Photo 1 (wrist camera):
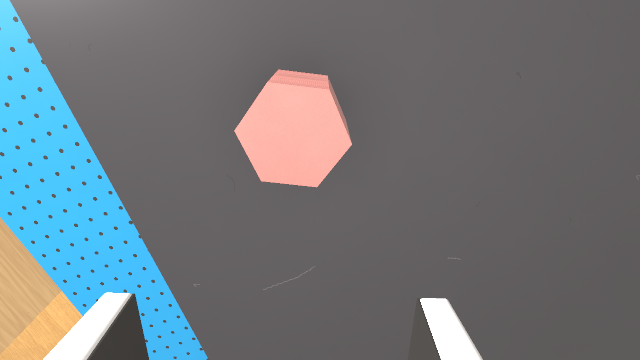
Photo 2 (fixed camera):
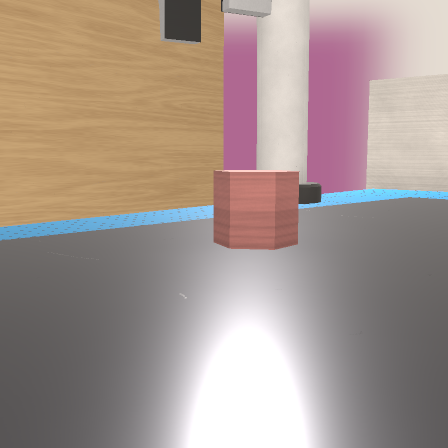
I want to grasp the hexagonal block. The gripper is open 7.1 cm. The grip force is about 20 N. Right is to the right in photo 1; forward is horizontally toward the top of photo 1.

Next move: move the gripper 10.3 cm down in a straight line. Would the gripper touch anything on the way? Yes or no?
No
